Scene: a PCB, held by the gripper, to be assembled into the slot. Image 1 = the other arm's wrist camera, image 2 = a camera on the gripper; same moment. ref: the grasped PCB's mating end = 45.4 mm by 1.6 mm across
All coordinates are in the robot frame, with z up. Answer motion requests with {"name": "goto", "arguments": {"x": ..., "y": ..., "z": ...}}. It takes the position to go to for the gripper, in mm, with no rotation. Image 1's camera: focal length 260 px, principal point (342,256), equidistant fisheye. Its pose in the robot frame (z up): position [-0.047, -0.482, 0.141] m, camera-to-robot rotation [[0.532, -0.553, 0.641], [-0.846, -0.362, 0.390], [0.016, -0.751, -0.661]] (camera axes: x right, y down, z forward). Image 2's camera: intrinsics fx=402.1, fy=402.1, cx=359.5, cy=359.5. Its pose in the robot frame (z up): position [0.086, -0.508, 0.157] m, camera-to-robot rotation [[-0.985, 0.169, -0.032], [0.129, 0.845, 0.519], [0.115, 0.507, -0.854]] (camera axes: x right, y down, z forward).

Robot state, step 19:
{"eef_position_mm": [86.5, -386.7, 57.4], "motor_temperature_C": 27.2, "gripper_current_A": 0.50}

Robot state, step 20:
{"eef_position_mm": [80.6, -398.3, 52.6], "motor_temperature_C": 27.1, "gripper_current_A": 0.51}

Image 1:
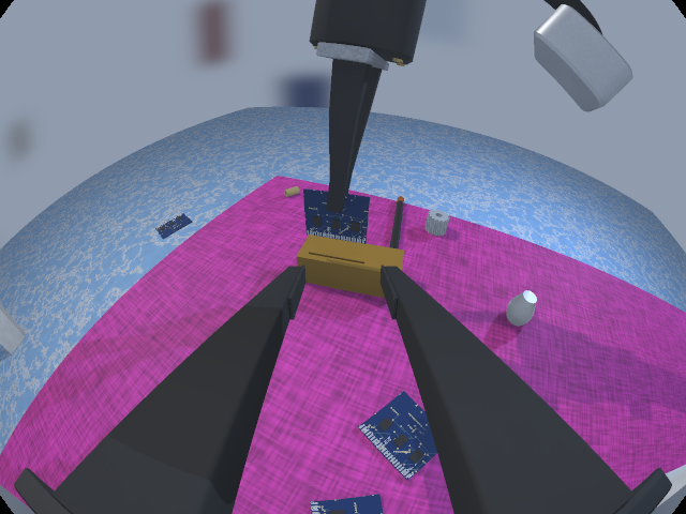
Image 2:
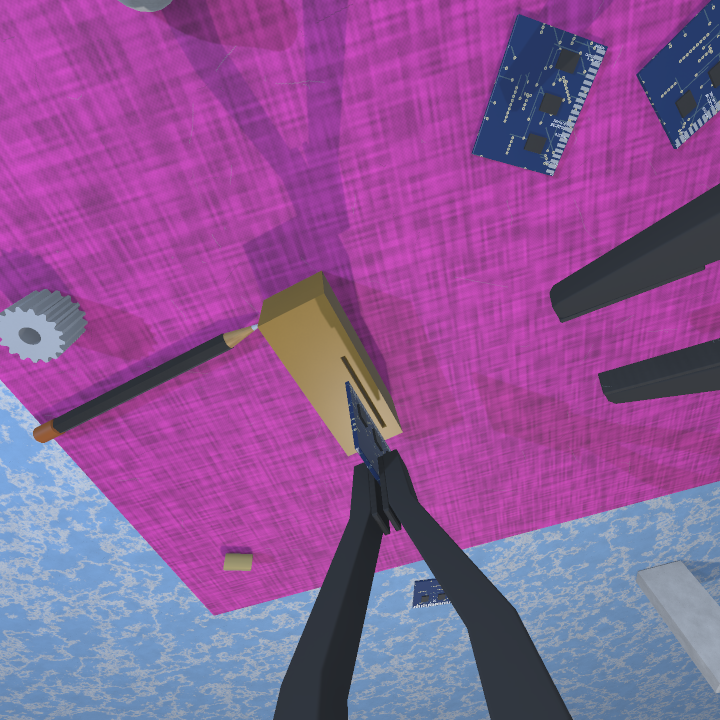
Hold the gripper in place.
{"name": "goto", "arguments": {"x": 80.6, "y": -398.3, "z": 52.6}}
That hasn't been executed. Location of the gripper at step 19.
[86.5, -386.7, 57.4]
